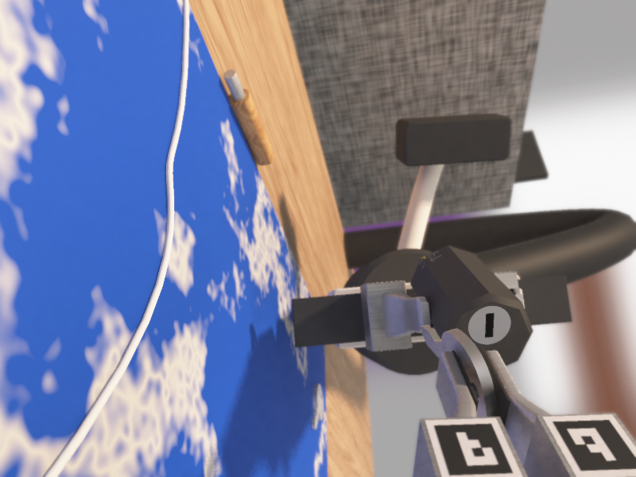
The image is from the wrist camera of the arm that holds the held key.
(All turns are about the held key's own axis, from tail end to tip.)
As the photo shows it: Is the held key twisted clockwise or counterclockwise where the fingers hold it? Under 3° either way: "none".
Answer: counterclockwise
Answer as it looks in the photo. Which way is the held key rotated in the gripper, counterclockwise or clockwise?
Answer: counterclockwise
